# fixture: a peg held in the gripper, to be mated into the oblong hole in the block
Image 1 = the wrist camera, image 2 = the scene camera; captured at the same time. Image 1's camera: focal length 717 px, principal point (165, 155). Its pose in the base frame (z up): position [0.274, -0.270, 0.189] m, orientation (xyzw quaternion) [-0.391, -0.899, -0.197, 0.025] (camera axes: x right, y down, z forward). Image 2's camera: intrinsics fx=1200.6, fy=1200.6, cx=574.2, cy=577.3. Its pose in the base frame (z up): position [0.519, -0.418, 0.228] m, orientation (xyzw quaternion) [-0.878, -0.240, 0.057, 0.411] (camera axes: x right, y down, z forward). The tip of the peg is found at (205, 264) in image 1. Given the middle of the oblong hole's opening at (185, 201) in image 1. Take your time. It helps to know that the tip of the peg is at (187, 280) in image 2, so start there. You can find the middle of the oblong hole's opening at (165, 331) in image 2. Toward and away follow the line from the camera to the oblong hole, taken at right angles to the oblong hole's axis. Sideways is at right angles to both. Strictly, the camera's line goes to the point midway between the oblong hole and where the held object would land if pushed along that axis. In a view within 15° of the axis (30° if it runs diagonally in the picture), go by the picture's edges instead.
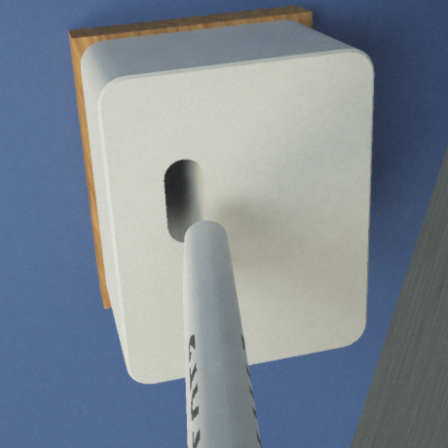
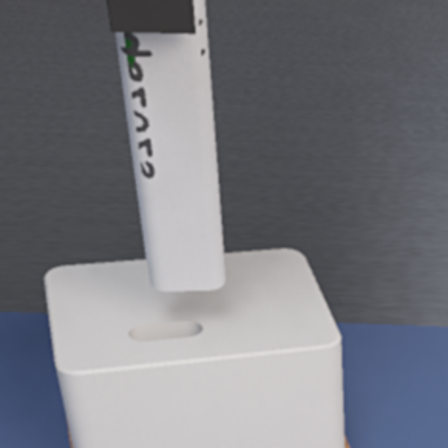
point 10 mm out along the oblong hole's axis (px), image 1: (196, 221)
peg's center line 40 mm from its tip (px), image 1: (217, 396)
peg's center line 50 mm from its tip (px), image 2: (170, 113)
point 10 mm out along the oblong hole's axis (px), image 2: (161, 298)
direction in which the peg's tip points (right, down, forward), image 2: [-0.17, 0.60, 0.78]
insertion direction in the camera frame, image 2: [-0.10, 0.75, 0.66]
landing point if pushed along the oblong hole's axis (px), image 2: (193, 328)
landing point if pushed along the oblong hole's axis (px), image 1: (188, 232)

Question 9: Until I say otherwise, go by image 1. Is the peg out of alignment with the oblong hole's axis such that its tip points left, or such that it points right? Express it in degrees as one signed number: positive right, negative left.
11

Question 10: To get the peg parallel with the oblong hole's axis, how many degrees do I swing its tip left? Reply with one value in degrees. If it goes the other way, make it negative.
11

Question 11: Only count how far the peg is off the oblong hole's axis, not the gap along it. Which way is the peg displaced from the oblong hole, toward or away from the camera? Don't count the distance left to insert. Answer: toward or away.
away

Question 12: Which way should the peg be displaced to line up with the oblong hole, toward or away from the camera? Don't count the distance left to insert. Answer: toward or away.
toward

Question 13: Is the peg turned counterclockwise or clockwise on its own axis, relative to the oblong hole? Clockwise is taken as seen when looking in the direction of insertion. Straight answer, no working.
clockwise

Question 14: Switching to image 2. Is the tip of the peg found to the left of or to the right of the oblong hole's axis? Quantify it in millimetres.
right, 7.4 mm
